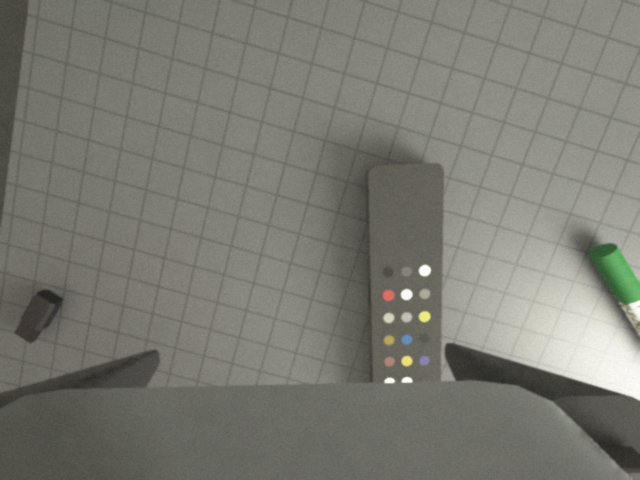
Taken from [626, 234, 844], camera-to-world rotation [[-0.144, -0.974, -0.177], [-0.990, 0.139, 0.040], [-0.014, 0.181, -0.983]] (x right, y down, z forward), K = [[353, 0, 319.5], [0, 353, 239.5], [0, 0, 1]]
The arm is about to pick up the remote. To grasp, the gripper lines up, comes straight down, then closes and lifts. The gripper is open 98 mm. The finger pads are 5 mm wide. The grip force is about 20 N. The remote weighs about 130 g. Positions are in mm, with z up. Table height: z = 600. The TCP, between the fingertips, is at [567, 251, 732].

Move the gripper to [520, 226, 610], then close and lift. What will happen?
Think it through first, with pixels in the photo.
Open fingertips: [287, 326] and [427, 322]
Their height above the table: 10 mm
Way in: a finger hits the remote at [432, 330].
Answer: A finger hits the remote on the way in.

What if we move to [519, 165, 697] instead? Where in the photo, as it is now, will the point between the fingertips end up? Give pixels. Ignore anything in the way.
[507, 388]

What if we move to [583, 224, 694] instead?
[361, 269]

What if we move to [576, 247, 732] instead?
[309, 329]

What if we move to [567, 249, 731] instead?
[307, 351]

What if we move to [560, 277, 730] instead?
[232, 379]

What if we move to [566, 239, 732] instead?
[335, 351]

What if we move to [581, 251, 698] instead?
[301, 285]
